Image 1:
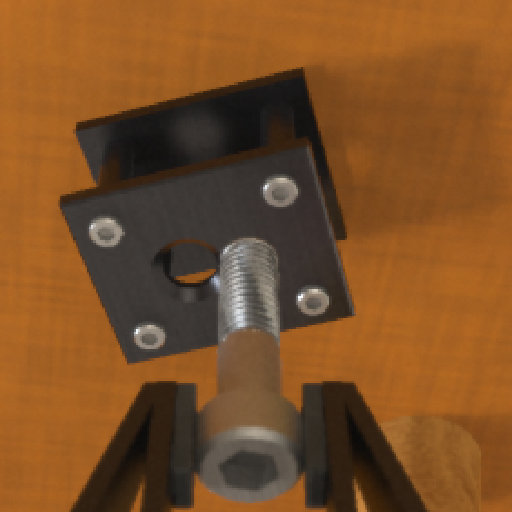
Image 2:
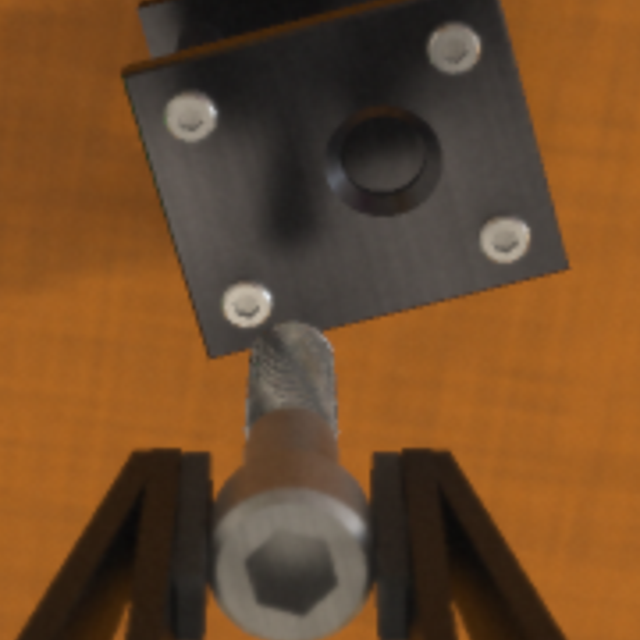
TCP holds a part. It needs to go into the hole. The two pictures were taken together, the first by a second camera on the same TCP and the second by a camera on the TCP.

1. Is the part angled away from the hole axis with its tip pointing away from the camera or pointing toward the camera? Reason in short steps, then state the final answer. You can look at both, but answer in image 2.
Tip at x=291, y=360
30 mm back along its center line: x=291, y=521
If it were straight, that would be at x=291, y=543
The difference has a component of 21.7 px toward the camera
At about 11.75 px/mm, that's 21.7 / 11.75 = 1.8 mm
Its back end leans asin(1.8 / 30) = 3° that way, so its tip points away from the camera
Final answer: Away
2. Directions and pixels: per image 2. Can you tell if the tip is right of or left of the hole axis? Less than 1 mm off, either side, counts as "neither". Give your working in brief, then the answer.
Tip at x=291, y=360, hole at x=383, y=161
Gap along the axis ≈ 15.7 mm
Pushed straight in, it lands at x=291, y=286
Its miss has a component of 99.1 px left
Scale that way ≈ 10.22 px/mm
Offset = 99.1 / 10.22 = 9.7 mm
Final answer: Left
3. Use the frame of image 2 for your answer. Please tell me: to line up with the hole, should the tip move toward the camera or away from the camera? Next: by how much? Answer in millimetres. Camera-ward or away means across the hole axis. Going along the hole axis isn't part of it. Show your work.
Image 2: tip at x=291, y=360, hole at x=383, y=161
Image 1: tip at x=249, y=260, hole at x=189, y=271
Let g be the gap along the axis, d the offset away from image 2's camera, and s the offset to the right in image 2
s ≈ -9.7 mm
In image 2 it looks 16.8 mm out along the axis: 0.37 g + 0.93 d + 0.06 s = 16.8
In image 1 it looks -2.0 mm out along the axis: 0.58 g - 0.81 d + 0.11 s = -2.0
Solving: g = 15.7 mm, d = 12.4 mm
Final answer: Toward, 12.4 mm
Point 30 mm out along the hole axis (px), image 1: x=180, y=404
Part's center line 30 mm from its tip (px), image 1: x=249, y=421
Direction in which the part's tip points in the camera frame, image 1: [0.00, -0.68, 0.74]
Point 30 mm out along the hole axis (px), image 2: x=400, y=296
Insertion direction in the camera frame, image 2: [0.00, -0.23, 0.97]
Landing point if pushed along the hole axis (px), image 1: x=249, y=196
